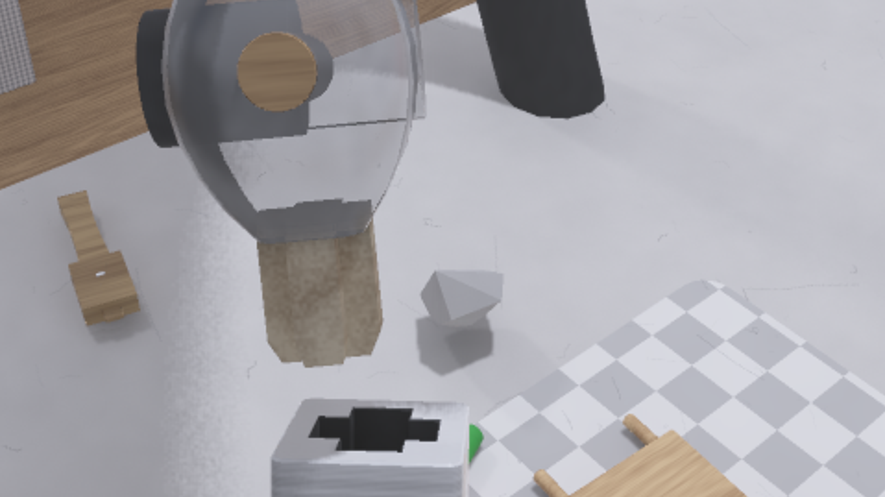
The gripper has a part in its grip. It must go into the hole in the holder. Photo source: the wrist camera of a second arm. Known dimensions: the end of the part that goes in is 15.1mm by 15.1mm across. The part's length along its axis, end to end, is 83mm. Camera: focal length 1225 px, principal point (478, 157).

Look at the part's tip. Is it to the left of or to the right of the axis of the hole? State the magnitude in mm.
Left, 6.6 mm
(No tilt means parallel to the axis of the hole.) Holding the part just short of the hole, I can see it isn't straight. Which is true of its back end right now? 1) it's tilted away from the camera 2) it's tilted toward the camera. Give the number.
1
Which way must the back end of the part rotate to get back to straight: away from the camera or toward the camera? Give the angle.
Toward the camera, 2°
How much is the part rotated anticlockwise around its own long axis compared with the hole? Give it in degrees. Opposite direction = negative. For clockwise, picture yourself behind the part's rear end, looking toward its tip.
3
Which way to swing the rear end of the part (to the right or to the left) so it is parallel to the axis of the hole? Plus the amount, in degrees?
Right, 6°
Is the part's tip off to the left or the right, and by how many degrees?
The right, 6°
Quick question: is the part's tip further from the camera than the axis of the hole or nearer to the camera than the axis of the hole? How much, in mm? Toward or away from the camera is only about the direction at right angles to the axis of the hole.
Nearer, 2.9 mm
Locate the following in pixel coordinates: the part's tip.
(328, 354)
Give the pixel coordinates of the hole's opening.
(376, 428)
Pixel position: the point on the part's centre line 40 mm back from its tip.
(298, 60)
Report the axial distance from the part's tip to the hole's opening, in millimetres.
11.6 mm
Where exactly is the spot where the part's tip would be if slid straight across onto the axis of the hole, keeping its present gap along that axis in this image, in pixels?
(376, 347)
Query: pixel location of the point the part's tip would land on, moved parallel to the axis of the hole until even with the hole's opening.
(328, 436)
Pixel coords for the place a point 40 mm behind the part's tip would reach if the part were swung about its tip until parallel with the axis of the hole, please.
(329, 59)
